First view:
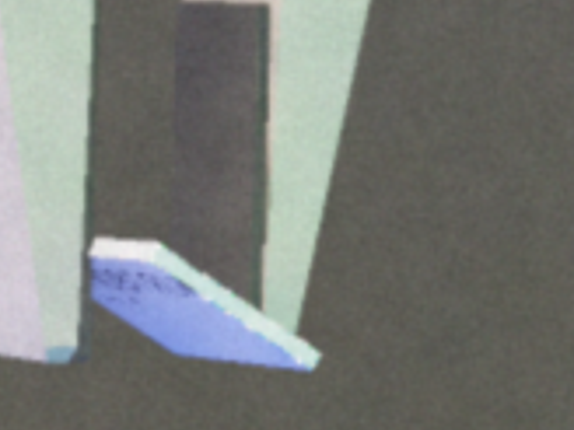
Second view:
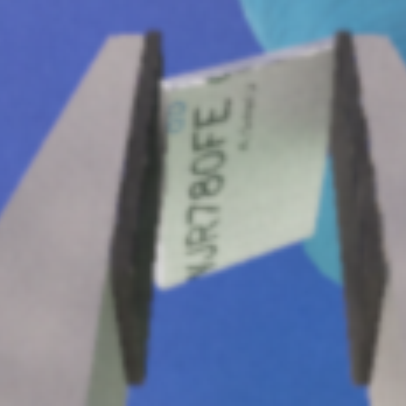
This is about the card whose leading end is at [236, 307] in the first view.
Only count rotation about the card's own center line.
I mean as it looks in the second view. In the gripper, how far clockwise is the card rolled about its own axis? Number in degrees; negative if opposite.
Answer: -31.3
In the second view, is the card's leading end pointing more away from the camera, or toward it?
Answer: Away
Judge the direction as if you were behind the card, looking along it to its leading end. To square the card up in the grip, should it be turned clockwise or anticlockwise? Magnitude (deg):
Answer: Clockwise, 31.3°
